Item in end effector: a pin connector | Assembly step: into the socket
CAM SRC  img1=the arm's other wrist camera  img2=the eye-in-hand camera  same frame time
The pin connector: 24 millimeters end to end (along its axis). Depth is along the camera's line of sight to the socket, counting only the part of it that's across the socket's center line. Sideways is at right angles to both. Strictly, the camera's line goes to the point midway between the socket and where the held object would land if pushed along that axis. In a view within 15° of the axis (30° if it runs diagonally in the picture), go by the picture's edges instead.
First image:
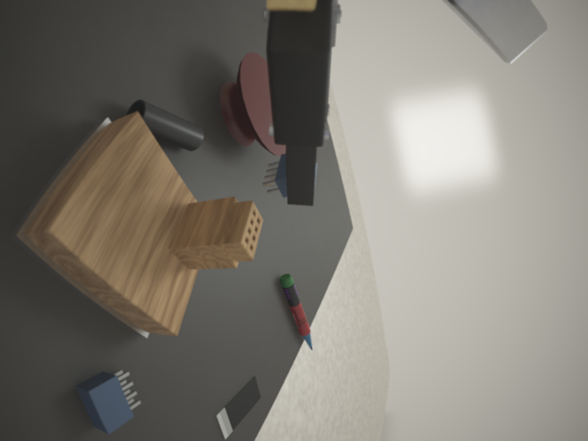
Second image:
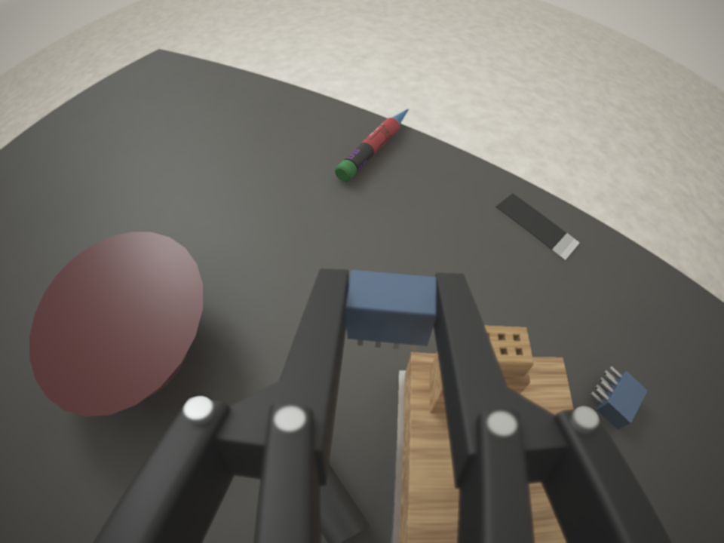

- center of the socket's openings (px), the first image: [253, 230]
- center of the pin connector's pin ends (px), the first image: [268, 178]
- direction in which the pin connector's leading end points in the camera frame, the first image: [-0.93, 0.17, 0.33]
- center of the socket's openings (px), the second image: [495, 343]
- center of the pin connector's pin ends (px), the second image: [387, 338]
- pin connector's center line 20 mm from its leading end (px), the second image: [391, 300]
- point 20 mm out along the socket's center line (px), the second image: [517, 303]
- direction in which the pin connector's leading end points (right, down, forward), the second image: [0.01, 0.61, 0.79]
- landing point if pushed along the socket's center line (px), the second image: [387, 339]
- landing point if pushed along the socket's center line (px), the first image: [266, 179]
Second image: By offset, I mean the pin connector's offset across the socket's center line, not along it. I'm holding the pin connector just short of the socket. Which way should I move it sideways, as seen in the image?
Right.
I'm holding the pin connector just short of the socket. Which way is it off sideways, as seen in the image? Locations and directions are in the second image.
Left.
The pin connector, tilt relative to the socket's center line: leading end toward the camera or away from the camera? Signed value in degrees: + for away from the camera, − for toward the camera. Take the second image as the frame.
+5
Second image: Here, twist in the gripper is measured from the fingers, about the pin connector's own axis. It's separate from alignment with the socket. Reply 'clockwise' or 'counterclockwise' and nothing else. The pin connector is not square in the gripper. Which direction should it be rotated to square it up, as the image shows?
counterclockwise
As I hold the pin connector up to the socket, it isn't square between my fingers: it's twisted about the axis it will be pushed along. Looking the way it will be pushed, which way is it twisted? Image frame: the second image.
Clockwise
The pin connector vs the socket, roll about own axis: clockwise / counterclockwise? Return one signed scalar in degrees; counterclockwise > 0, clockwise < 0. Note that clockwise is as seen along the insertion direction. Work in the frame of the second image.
-3
